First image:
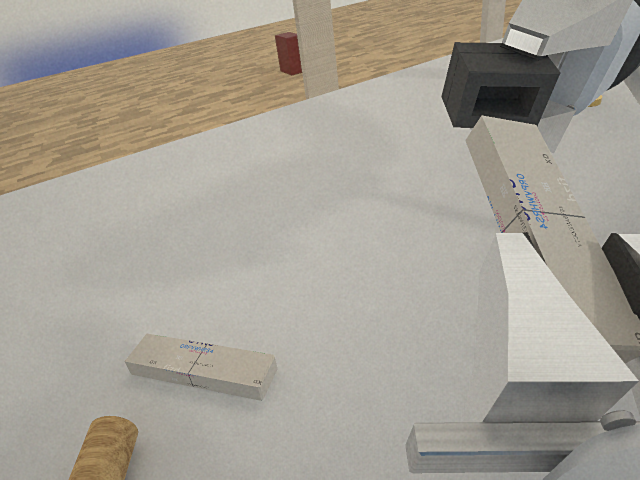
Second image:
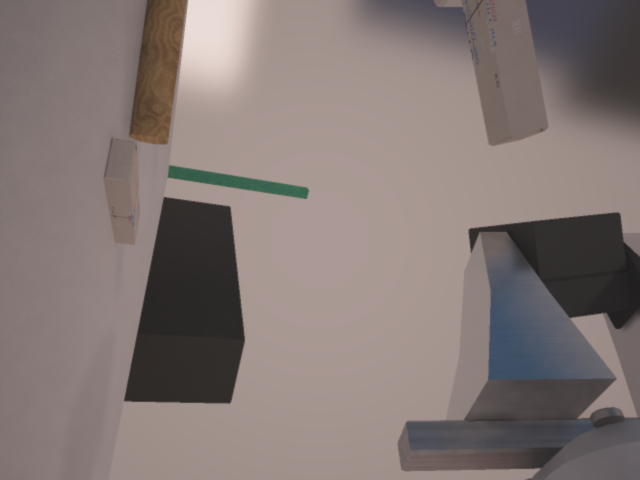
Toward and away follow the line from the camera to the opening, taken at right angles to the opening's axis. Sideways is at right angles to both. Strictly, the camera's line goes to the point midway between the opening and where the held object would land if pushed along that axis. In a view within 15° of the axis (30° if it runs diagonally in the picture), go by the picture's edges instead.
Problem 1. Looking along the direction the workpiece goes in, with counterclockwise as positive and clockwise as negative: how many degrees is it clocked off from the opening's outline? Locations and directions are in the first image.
-13°

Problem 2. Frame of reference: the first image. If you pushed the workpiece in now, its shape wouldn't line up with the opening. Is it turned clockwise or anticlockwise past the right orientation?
It's turned clockwise past it.

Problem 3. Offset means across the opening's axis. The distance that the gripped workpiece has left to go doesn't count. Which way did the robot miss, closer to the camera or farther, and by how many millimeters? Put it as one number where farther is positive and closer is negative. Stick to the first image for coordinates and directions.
-10.0 mm

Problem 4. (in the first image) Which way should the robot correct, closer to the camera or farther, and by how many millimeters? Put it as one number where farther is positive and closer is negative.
+10.0 mm

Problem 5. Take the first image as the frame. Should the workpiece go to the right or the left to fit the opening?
It should go to the right.

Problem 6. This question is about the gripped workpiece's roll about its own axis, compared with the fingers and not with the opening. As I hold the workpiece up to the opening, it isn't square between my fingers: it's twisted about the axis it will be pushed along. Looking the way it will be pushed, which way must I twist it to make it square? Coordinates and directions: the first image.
Counterclockwise

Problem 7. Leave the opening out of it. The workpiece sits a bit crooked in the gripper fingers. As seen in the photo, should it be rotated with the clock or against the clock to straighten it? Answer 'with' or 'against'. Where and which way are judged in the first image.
against

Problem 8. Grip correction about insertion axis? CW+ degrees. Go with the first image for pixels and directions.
-13°

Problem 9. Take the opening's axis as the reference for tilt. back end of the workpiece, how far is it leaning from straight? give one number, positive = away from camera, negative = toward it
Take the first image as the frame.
+7°

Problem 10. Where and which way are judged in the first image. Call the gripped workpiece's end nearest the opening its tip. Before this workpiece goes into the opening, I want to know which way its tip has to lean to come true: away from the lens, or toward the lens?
Away from the lens
